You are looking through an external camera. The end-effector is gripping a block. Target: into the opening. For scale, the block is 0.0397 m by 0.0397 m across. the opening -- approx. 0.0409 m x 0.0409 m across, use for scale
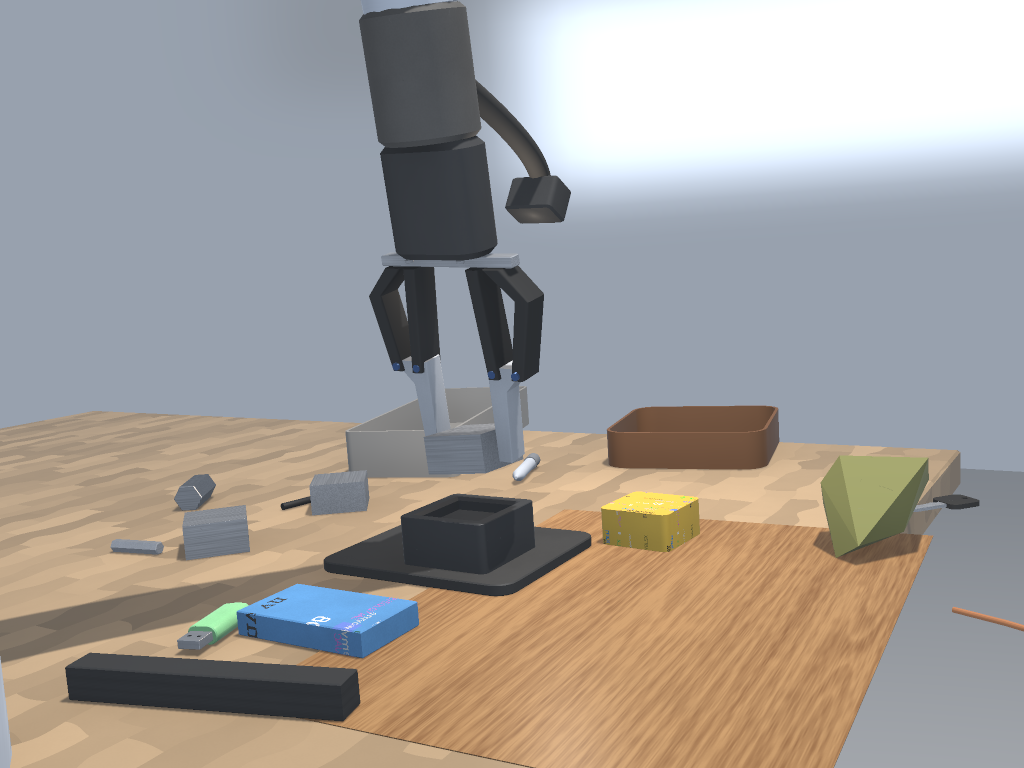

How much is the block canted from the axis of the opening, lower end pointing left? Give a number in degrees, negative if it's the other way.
-4
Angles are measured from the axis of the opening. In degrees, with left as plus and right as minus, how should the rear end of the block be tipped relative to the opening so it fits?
-4°
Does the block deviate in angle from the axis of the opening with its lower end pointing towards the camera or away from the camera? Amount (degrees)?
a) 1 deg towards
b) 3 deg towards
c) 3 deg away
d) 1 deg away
b
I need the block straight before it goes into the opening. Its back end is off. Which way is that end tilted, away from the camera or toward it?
Away from the camera.
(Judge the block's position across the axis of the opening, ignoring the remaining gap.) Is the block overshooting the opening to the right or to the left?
right
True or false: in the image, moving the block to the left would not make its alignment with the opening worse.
True
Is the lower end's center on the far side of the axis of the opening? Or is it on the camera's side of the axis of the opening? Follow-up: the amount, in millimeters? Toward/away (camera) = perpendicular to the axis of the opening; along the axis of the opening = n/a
Unclear from this view: probably between 9.0 mm to the camera's side and 2.0 mm to the far side. I'd look again from closer, or from another side.
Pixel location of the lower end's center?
[476, 466]
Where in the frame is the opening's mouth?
[467, 508]
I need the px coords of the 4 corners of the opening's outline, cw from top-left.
[418, 514], [458, 497], [515, 502], [477, 520]
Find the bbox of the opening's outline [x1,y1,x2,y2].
[418, 497, 515, 520]
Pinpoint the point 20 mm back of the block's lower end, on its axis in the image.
[472, 432]
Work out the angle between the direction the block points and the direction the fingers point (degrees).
14 deg
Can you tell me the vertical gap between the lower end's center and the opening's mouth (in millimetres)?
23.9 mm
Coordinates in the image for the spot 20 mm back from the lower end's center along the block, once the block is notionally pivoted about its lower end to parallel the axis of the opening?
[474, 432]
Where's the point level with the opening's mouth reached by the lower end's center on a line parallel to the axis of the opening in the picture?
[479, 507]
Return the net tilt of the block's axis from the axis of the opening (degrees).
5 deg
